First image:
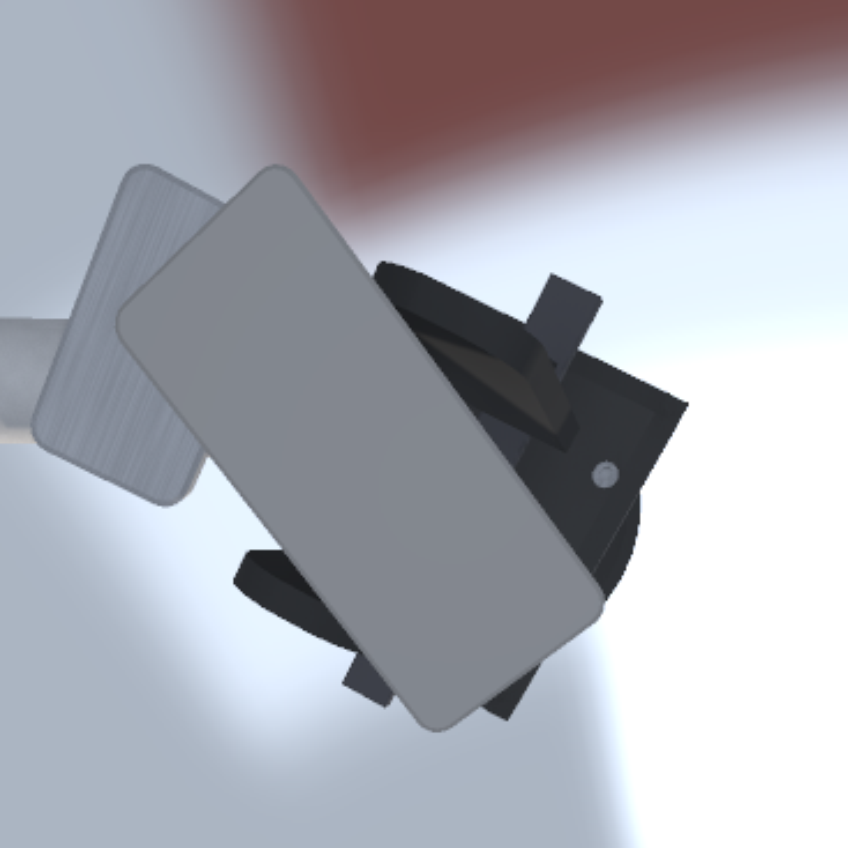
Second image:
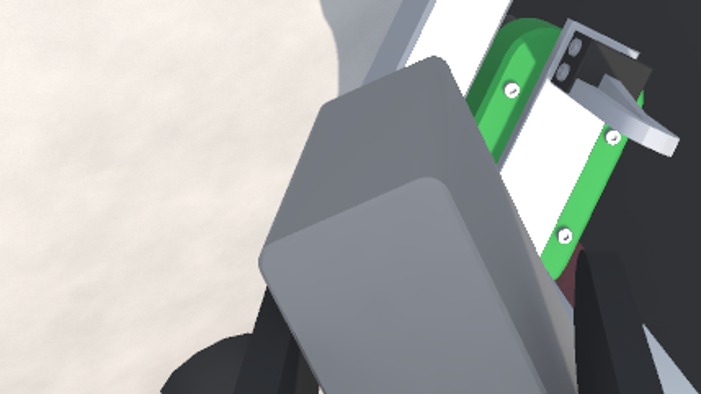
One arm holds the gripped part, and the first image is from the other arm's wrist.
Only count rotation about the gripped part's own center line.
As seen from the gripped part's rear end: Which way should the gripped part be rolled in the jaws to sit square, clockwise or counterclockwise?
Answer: clockwise
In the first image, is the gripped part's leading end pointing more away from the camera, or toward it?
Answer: toward
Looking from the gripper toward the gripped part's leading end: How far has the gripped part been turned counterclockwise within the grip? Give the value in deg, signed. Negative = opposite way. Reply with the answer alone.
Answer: 25
